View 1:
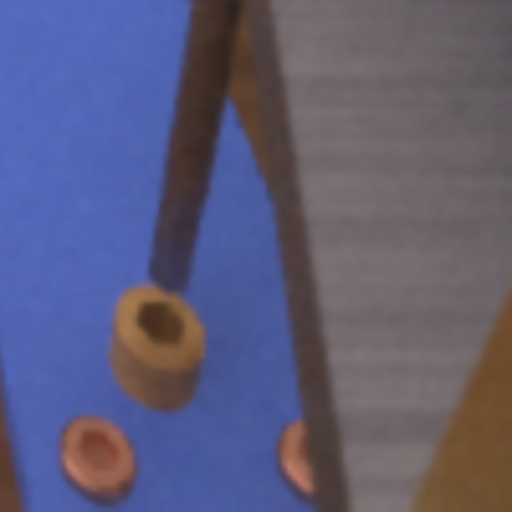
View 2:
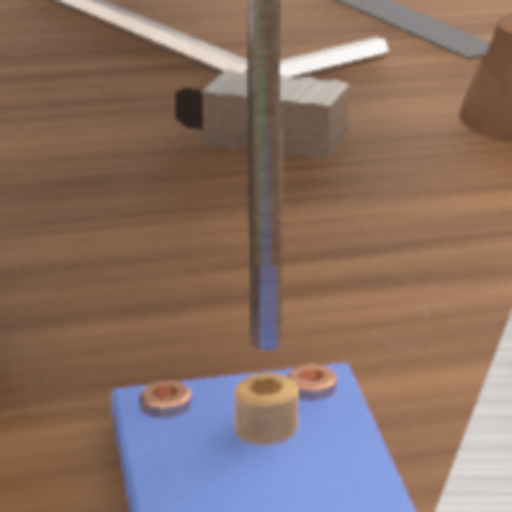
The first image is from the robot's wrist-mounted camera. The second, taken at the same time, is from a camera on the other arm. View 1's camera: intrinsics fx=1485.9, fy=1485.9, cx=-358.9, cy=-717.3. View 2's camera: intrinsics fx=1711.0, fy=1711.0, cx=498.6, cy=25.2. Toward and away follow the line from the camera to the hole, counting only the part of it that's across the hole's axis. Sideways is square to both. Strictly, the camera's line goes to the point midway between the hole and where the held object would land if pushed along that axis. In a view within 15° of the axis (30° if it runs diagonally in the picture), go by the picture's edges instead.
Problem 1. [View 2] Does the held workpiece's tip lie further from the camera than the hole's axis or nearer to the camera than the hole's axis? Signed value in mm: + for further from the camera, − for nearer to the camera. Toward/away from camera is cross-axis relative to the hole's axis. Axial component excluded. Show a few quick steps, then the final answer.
View 2: tip at (266,344), hole at (266,386)
View 1: tip at (168,277), hole at (160,322)
Let g be the gap along the axis, d the offset away from view 2's camera, and s the offset to the right in view 2
s ≈ 0.0 mm
In view 2 it looks 4.5 mm out along the axis: 0.87 g + 0.49 d = 4.5
In view 1 it looks 3.2 mm out along the axis: 0.62 g - 0.76 d - 0.21 s = 3.2
Solving: g = 5.2 mm, d = 0.0 mm
Answer: 0.0

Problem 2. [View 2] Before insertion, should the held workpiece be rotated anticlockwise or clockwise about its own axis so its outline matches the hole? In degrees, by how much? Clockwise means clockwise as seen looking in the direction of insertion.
Unclear from this view: probably between 22° clockwise and 7° anticlockwise. A closer look or another angle would help.

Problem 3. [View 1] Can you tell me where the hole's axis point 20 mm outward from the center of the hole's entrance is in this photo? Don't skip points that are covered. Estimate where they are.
(192,136)

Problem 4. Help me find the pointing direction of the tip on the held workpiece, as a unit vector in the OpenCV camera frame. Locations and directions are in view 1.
[-0.01, 0.94, 0.34]

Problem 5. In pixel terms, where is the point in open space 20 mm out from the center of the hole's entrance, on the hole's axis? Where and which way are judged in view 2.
(266,217)

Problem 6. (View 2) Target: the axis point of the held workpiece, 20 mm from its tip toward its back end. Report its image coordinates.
(264,173)

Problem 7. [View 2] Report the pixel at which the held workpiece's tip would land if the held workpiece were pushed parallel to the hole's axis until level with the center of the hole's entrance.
(266,386)

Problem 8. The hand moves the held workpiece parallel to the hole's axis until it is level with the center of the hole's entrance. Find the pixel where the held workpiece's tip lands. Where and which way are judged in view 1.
(160,322)
